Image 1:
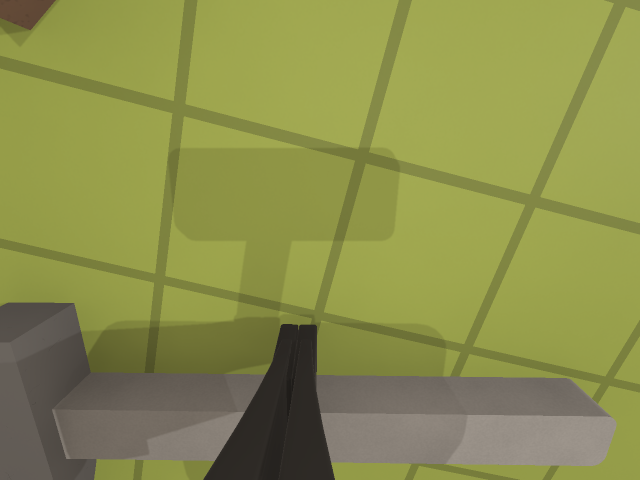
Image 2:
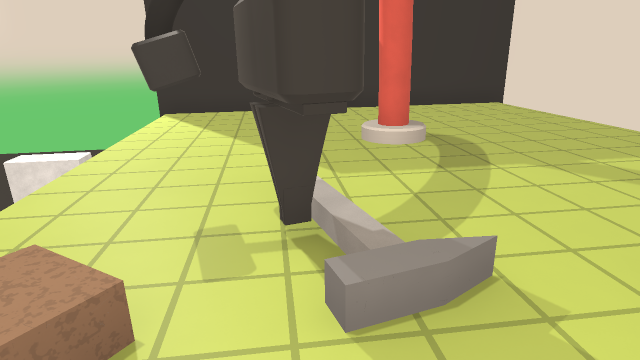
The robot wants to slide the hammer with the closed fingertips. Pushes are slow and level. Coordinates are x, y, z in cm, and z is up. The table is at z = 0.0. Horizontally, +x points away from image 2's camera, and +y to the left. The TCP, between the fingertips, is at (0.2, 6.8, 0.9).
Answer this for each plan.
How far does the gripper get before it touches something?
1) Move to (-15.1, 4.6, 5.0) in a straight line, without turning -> All the way
